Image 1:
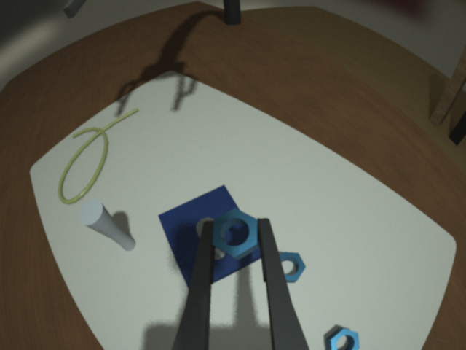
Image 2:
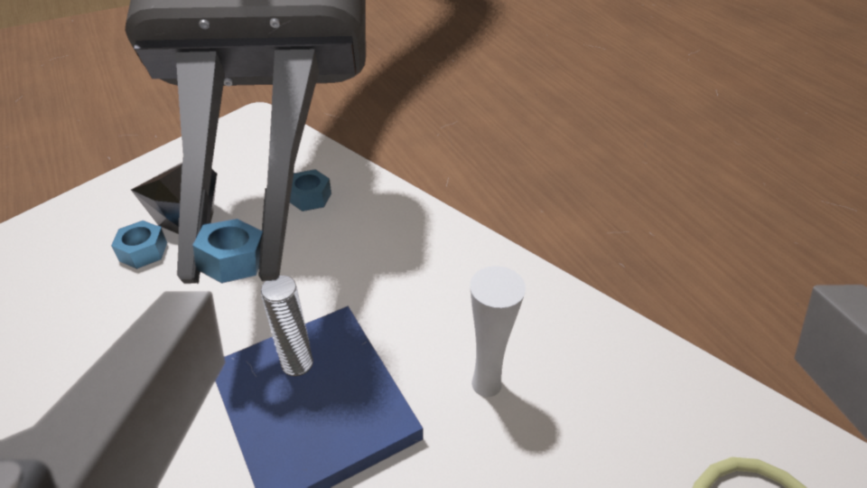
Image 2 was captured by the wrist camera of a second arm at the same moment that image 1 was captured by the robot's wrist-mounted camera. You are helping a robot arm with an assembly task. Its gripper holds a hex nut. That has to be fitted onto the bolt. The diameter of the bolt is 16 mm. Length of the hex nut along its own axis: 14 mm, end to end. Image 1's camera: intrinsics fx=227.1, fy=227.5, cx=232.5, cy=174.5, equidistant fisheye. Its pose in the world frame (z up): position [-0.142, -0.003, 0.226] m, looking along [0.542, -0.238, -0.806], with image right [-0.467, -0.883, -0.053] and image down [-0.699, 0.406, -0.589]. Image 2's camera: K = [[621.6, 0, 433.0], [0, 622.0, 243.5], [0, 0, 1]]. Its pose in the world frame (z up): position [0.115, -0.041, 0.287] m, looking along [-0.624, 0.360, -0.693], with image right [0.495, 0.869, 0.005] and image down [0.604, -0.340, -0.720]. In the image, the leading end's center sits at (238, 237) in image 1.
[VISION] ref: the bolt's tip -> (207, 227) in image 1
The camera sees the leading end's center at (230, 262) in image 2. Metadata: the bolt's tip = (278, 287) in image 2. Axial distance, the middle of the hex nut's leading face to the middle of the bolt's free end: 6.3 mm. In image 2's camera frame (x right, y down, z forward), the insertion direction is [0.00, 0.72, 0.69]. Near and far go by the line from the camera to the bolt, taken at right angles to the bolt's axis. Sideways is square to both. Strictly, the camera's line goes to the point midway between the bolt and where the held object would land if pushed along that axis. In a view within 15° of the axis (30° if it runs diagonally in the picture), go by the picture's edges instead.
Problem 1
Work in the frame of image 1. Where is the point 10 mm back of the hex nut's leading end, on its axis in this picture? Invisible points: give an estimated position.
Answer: (235, 233)
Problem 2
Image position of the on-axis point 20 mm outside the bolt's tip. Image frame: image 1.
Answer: (202, 214)
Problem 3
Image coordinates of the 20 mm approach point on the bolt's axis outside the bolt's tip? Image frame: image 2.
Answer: (270, 255)
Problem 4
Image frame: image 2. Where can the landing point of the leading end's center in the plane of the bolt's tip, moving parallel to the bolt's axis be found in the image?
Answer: (233, 272)
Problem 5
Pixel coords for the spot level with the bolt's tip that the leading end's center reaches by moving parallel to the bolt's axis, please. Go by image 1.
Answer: (238, 240)
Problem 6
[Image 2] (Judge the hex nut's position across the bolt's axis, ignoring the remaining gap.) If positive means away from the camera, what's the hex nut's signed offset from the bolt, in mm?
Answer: +16.5 mm
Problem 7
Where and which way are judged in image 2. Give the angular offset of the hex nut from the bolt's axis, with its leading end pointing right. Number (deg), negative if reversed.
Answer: -9.4
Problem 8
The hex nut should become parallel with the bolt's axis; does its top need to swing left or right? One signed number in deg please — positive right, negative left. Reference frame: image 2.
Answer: -9.4
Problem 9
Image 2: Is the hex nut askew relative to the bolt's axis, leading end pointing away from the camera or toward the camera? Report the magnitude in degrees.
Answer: toward, 4.4 degrees
